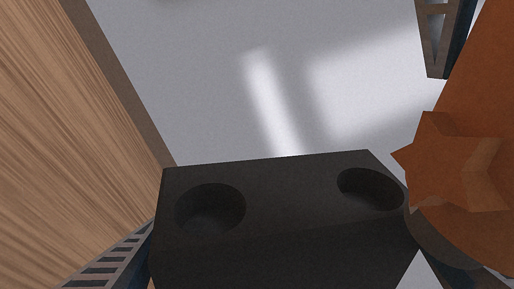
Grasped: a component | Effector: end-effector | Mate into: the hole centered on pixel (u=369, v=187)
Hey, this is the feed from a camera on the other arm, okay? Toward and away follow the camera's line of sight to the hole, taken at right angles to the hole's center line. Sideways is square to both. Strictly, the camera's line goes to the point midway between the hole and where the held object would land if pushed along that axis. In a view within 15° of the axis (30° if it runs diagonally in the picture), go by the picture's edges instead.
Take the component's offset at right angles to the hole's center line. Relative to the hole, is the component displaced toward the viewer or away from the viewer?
Toward the viewer
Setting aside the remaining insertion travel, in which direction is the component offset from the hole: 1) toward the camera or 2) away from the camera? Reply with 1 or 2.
1
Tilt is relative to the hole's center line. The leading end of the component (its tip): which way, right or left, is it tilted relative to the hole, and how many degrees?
Left, 14°
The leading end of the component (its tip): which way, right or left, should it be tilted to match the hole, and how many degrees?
Right, 14°
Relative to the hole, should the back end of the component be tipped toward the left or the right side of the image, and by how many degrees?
Toward the left side, 14 degrees
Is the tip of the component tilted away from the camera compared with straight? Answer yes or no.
yes
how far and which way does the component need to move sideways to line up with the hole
23 mm left
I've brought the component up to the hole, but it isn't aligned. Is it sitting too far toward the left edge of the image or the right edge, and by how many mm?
The right edge, 23 mm
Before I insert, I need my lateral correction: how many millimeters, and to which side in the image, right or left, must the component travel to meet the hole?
23 mm, left
